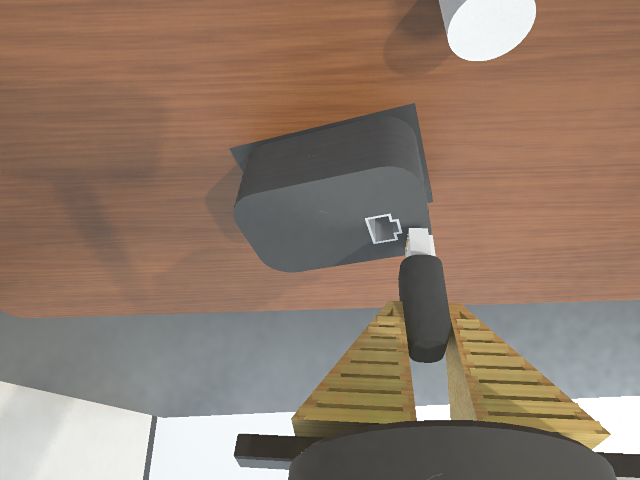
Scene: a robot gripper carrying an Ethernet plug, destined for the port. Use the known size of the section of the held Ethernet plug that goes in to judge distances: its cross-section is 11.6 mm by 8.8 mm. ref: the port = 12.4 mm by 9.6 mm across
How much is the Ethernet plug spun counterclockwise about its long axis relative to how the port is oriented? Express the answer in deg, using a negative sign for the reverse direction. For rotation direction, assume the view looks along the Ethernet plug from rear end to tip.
-16
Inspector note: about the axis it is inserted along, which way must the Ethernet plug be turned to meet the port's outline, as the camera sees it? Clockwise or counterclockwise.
counterclockwise
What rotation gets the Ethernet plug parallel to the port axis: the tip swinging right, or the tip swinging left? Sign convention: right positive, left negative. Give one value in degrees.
0
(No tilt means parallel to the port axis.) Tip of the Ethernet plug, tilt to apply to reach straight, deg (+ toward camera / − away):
2°
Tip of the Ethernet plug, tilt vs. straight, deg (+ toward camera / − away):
-2°
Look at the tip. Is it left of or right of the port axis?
right
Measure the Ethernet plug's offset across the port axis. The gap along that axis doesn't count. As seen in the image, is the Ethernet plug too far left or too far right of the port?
Too far right
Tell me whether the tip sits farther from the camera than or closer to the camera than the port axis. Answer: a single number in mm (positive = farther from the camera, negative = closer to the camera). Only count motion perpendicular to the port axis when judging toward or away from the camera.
4.1
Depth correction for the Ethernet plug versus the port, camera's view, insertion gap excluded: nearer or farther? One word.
nearer
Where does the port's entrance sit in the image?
(381,229)
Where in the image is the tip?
(416,238)
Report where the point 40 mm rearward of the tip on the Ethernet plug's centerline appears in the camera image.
(426,336)
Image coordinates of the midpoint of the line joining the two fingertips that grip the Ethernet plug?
(422,308)
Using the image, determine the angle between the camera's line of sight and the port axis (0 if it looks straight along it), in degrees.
47°
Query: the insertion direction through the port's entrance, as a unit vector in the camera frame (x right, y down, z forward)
[0.04, -0.76, 0.65]
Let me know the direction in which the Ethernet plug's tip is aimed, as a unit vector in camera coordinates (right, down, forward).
[0.06, -0.74, 0.67]
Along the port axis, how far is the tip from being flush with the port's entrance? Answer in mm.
2.4 mm
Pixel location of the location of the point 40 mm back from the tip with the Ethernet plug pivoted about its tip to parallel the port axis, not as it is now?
(427,337)
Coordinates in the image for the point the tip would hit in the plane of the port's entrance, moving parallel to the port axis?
(415,234)
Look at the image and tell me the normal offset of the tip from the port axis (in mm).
12.6 mm
